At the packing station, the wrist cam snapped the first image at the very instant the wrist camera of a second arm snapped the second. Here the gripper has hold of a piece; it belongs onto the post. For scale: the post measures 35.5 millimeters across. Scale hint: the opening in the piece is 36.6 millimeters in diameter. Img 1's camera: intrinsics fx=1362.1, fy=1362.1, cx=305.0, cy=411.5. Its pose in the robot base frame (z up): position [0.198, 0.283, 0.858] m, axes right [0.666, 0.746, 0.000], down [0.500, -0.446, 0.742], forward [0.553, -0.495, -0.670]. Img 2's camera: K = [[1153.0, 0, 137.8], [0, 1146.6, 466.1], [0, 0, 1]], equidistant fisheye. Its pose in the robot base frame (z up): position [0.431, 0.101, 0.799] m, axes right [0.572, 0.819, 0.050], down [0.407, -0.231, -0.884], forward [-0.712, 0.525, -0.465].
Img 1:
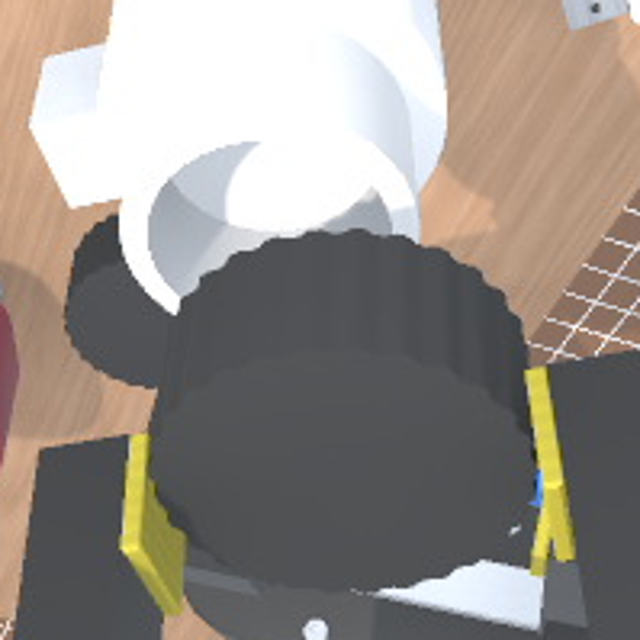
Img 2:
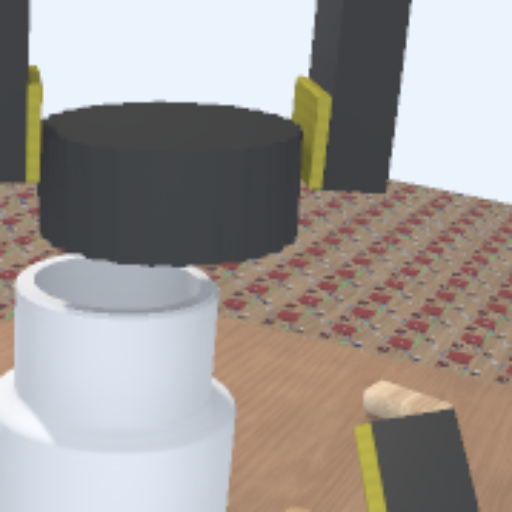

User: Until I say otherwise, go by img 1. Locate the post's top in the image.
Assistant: (269,240)
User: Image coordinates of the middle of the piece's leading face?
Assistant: (345,366)
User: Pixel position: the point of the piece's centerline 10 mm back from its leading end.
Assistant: (343,431)
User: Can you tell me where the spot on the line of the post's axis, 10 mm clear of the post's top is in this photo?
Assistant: (267,298)
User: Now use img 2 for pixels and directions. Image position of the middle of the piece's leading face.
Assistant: (168,227)
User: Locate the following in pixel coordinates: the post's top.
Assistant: (117,280)
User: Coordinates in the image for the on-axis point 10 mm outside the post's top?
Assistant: (119,225)
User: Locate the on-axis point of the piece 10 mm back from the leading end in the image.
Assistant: (169,168)
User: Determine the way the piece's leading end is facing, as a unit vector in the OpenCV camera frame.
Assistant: [-0.01, 0.88, 0.47]
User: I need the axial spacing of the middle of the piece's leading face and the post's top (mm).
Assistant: 12.7
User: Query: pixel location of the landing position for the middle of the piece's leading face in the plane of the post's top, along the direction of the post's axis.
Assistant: (163,300)
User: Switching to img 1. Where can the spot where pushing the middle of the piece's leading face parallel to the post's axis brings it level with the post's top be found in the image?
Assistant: (343,291)
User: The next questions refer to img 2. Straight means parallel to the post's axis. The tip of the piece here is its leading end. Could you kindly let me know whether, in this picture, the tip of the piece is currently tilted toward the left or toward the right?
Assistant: The tip is tilted toward the right.
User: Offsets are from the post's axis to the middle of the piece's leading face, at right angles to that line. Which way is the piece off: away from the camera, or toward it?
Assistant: toward
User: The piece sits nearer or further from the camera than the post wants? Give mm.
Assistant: Nearer, 9.0 mm.
